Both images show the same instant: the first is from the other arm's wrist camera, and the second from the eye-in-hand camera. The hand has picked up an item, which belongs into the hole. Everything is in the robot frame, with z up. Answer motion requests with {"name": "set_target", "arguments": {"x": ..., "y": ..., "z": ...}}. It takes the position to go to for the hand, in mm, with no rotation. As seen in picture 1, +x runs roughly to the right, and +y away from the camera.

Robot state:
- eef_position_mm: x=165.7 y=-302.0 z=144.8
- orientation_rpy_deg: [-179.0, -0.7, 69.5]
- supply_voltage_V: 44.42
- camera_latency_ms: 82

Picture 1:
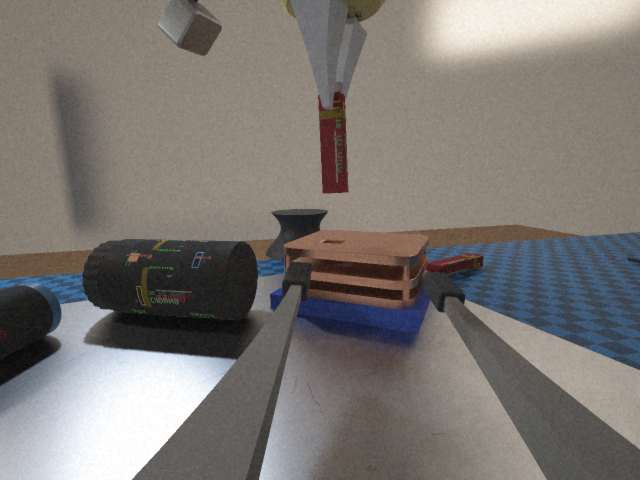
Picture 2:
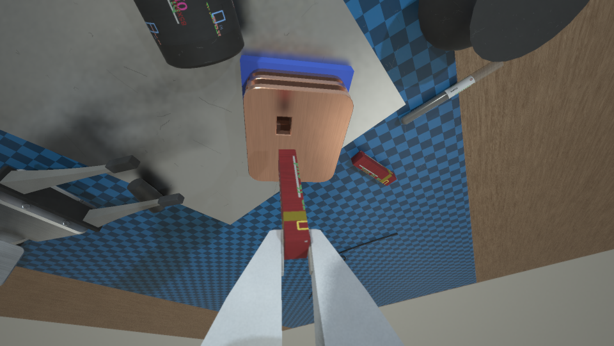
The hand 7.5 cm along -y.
{"name": "set_target", "arguments": {"x": 165.7, "y": -377.0, "z": 144.8}}
